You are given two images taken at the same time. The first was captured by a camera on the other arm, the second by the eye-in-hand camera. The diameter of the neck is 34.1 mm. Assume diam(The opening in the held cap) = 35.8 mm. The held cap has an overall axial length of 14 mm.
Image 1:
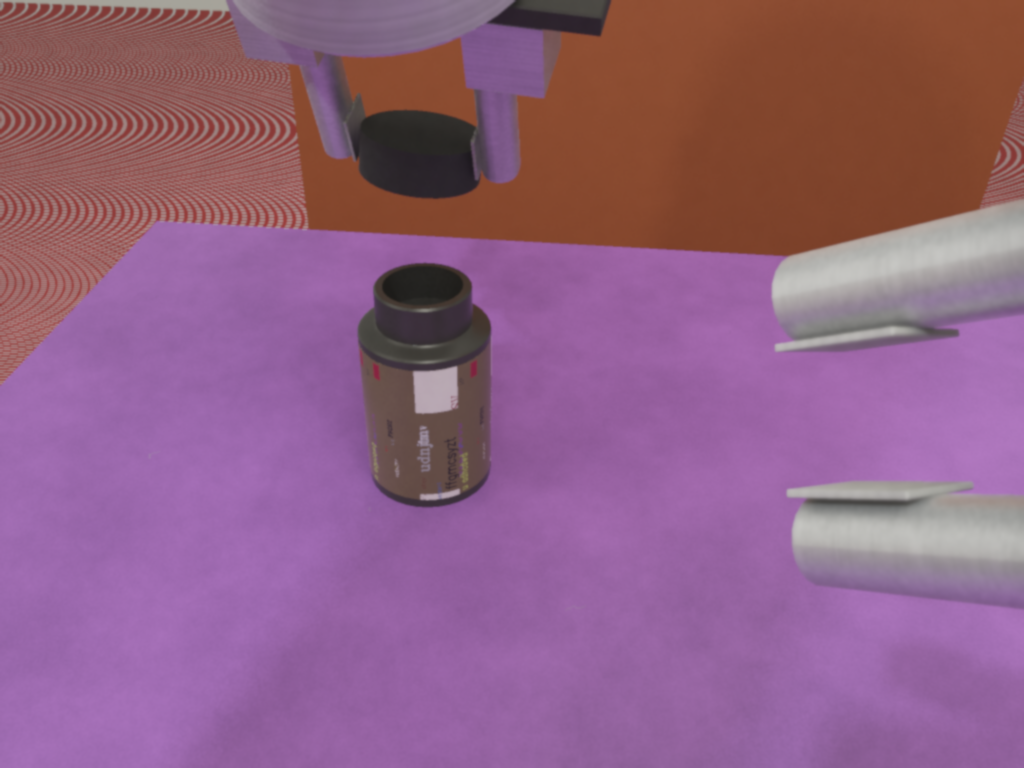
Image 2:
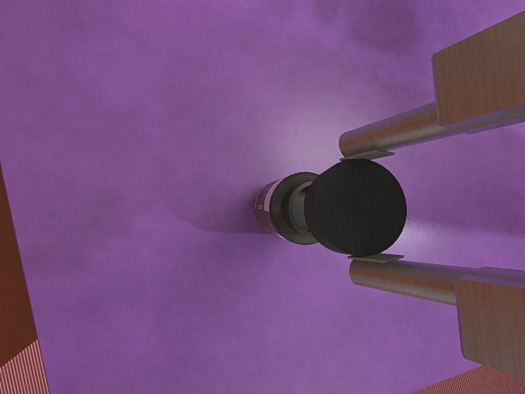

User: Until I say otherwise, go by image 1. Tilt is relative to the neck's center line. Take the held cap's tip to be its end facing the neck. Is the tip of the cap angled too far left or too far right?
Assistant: Too far left

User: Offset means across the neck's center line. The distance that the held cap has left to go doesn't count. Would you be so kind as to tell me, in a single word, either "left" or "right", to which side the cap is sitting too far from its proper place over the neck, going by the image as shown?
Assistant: right

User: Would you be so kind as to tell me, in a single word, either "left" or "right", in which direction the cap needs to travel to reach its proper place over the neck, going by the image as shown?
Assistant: left

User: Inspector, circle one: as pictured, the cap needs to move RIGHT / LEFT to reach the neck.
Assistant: Left

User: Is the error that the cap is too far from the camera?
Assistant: Yes
